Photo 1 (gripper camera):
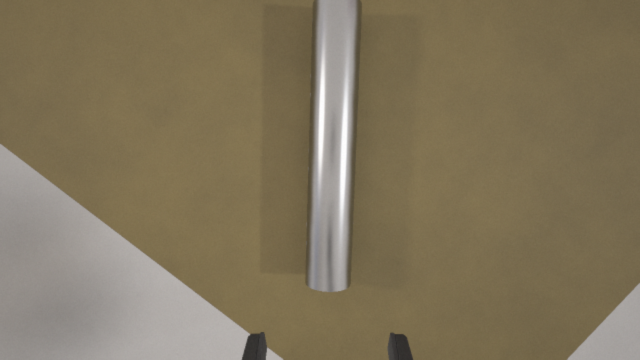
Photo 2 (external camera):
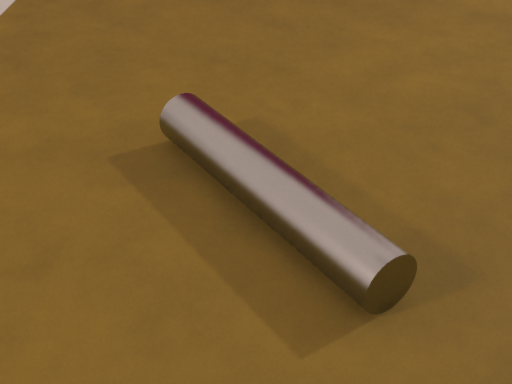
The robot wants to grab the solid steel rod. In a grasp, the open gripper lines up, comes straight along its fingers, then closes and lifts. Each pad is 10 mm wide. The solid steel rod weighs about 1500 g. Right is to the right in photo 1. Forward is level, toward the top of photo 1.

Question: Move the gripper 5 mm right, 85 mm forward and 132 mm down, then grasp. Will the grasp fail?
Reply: Yes.
